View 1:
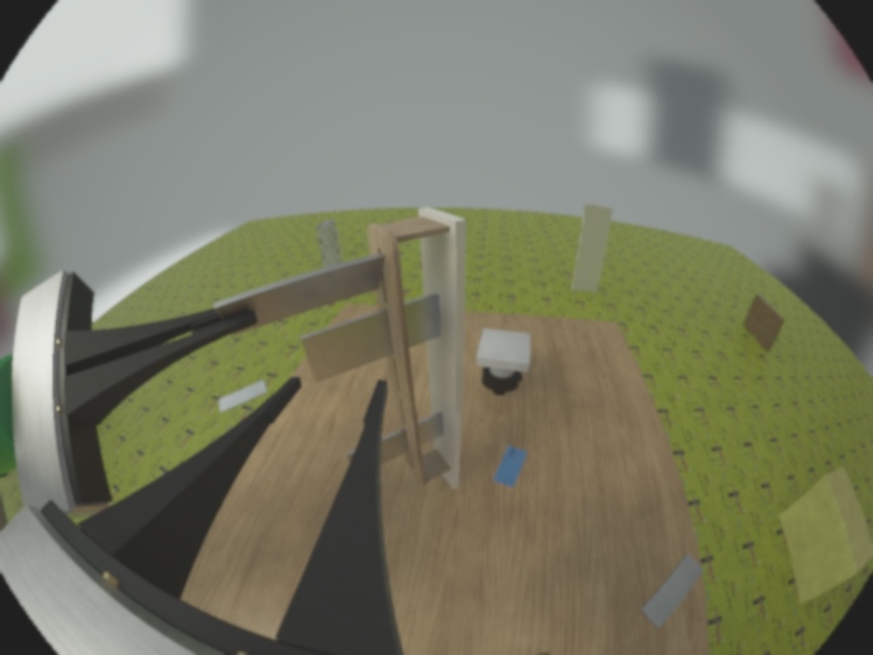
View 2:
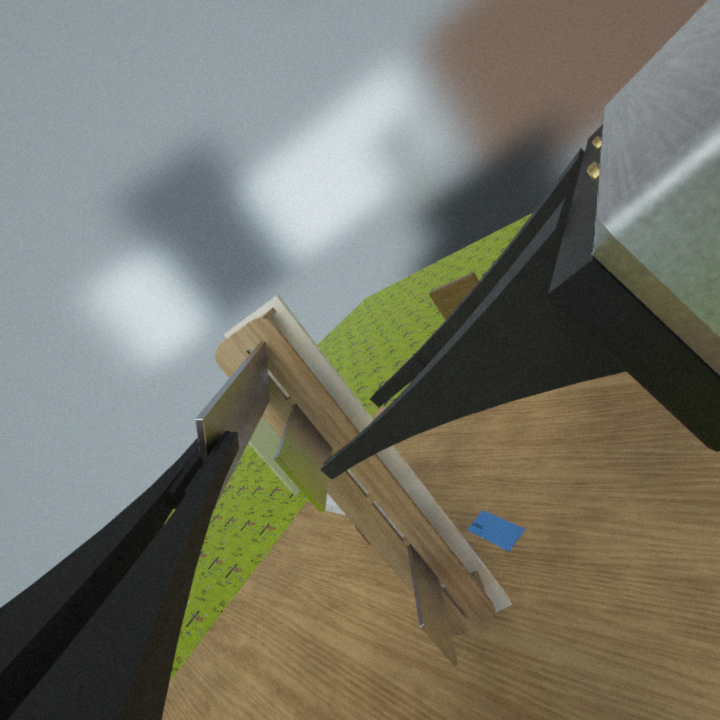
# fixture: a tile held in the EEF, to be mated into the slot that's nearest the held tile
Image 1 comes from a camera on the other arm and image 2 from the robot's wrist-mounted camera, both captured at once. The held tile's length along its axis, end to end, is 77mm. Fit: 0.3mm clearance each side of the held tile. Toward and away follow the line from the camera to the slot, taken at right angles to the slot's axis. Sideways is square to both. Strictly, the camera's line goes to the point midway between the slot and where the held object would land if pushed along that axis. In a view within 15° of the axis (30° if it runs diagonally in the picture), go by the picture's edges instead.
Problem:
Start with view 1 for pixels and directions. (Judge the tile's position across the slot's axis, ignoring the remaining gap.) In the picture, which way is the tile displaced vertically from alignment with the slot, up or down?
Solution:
Up
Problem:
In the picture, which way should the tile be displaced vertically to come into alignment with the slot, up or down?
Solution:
Down
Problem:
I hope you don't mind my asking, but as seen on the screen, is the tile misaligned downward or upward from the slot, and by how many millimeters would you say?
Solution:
Upward, 2.1 mm
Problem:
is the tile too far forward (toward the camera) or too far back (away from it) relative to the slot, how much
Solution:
too far forward, 0.9 mm
